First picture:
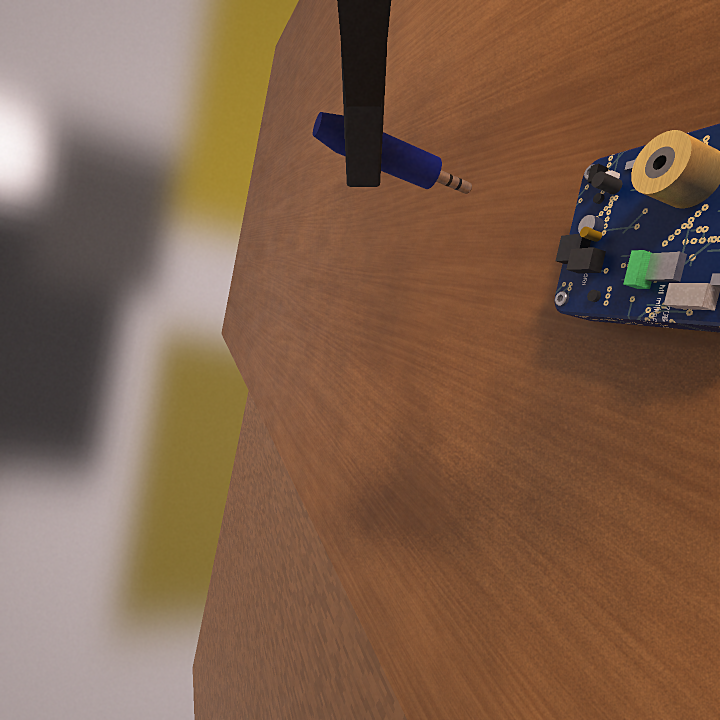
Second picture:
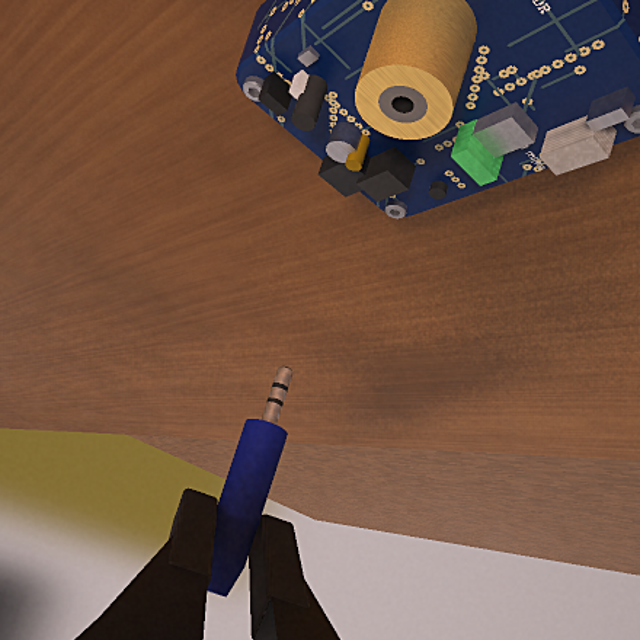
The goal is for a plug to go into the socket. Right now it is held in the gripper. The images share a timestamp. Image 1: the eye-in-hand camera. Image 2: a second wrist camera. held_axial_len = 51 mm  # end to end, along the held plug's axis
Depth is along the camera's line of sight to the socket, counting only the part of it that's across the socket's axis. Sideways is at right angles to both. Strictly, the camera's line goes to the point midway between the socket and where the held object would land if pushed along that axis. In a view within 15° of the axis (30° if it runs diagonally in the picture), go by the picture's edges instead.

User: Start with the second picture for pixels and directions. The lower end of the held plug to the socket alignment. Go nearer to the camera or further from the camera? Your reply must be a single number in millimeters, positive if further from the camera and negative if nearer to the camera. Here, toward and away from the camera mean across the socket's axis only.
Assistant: -32.5

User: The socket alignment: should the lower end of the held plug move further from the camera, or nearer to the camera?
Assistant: Nearer

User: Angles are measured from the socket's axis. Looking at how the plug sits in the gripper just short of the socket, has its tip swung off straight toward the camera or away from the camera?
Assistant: Its tip has swung 3° away from the camera.

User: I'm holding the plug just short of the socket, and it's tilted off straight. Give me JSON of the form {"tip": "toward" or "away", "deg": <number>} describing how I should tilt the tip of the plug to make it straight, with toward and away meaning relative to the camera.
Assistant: {"tip": "toward", "deg": 3}
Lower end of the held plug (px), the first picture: (469, 189)
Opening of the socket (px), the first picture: (659, 162)
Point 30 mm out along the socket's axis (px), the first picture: (582, 126)
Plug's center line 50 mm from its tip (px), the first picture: (320, 125)
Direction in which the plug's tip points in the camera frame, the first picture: [0.89, 0.18, 0.43]
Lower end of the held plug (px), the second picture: (286, 368)
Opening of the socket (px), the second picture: (402, 104)
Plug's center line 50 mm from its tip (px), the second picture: (213, 588)
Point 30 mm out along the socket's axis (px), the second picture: (353, 261)
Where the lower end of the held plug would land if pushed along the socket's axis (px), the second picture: (341, 198)
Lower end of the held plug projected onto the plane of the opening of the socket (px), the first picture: (566, 223)
